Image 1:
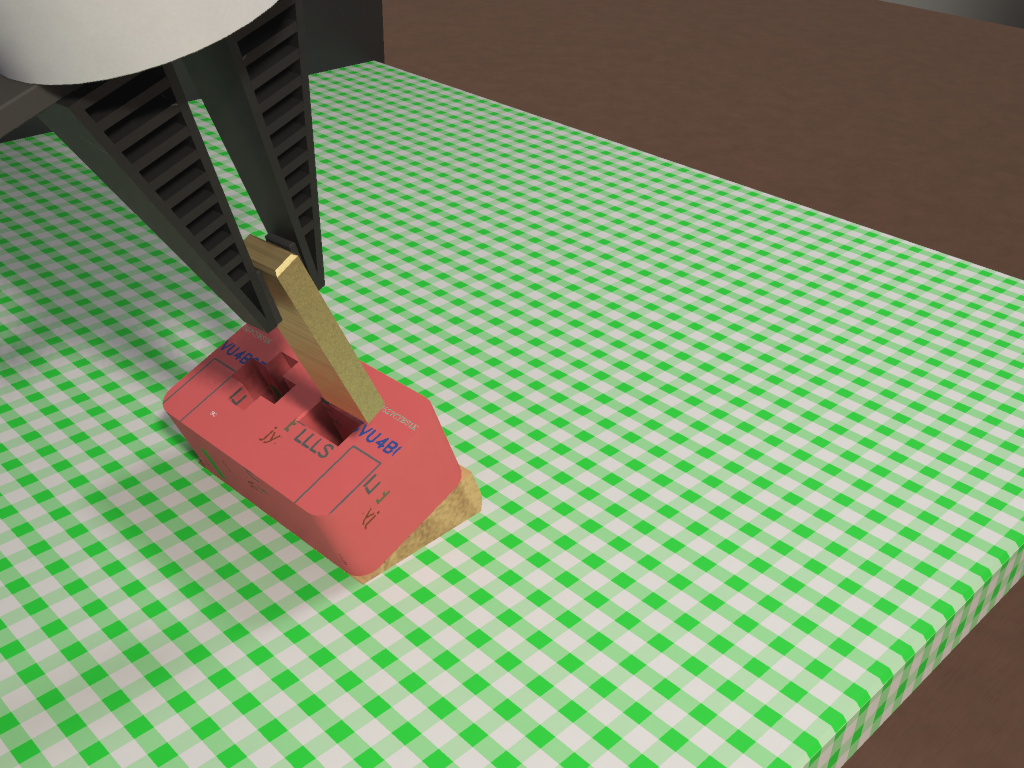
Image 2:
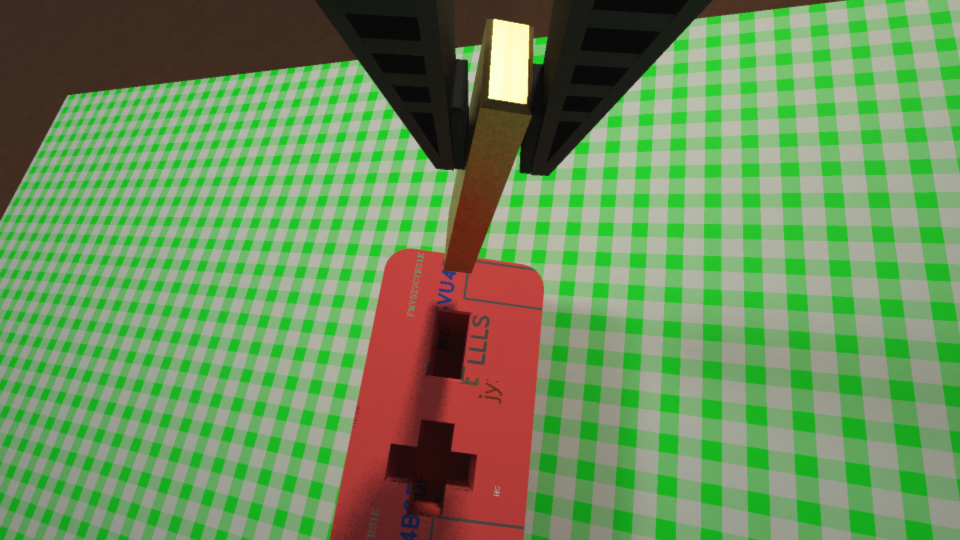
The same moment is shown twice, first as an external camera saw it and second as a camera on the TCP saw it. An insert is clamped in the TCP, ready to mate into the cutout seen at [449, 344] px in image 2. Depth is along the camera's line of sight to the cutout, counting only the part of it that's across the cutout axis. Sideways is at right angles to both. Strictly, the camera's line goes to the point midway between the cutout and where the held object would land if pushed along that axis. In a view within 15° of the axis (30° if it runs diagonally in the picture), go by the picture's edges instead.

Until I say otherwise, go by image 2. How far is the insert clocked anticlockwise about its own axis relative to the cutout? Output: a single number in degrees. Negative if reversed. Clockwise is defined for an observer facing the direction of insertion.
3

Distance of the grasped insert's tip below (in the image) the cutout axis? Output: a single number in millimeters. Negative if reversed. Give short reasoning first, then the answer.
Tip at [459, 244], cutout at [449, 344]
Gap along the axis ≈ 26.0 mm
Pushed straight in, it lands at [457, 269]
Its miss has a component of 74.7 px toward the top of the picture
Scale that way ≈ 2.62 px/mm
Offset = 74.7 / 2.62 = 28.5 mm
=> -28.5

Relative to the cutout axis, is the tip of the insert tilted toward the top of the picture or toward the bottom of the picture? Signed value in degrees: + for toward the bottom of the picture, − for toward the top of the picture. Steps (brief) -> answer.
Tip at [459, 244]
50 mm back along its center line: [484, 153]
If it were straight, that would be at [465, 161]
The difference has a component of 9.8 px toward the top of the picture
At about 3.8 px/mm, that's 9.8 / 3.8 = 2.6 mm
Its rear end leans asin(2.6 / 50) = 3° that way, so its tip points toward the bottom of the picture
=> 3

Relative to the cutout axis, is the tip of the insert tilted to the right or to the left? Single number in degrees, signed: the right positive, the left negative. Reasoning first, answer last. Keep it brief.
Tip at [459, 244]
50 mm back along its center line: [484, 153]
If it were straight, that would be at [465, 161]
The difference has a component of 18.4 px to the right
At about 4.37 px/mm, that's 18.4 / 4.37 = 4.2 mm
Its rear end leans asin(4.2 / 50) = 5° that way, so its tip points to the left
=> -5
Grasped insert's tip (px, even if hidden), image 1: [356, 404]
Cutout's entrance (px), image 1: [328, 421]
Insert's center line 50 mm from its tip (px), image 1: [299, 312]
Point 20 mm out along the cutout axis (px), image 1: [308, 386]
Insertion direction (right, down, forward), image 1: [0.23, 0.65, 0.72]
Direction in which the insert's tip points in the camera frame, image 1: [0.24, 0.58, 0.78]
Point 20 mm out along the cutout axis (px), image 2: [450, 333]
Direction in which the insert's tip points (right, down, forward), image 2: [-0.15, 0.37, 0.92]
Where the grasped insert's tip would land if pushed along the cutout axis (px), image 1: [380, 450]

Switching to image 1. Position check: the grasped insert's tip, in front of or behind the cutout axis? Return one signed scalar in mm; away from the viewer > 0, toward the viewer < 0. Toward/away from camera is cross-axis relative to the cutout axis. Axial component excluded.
-26.2

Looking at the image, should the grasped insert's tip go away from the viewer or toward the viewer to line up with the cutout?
Away

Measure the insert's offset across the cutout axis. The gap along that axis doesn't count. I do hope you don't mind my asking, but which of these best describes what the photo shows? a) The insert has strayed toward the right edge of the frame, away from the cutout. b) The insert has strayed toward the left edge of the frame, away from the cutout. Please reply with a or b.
a

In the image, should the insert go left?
Yes
